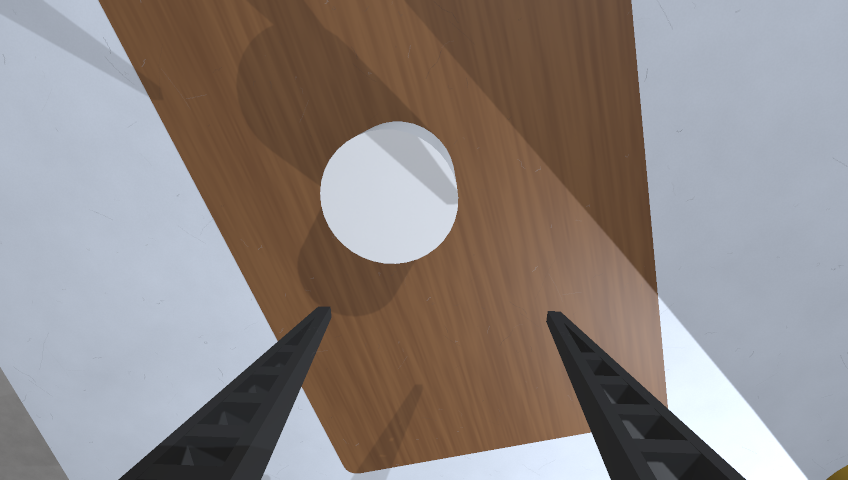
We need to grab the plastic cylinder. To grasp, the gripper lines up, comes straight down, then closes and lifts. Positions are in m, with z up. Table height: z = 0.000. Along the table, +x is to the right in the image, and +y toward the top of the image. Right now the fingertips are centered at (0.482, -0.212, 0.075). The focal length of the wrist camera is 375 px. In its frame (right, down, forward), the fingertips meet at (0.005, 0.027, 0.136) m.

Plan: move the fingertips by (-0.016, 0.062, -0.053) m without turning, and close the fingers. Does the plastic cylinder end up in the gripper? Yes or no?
No
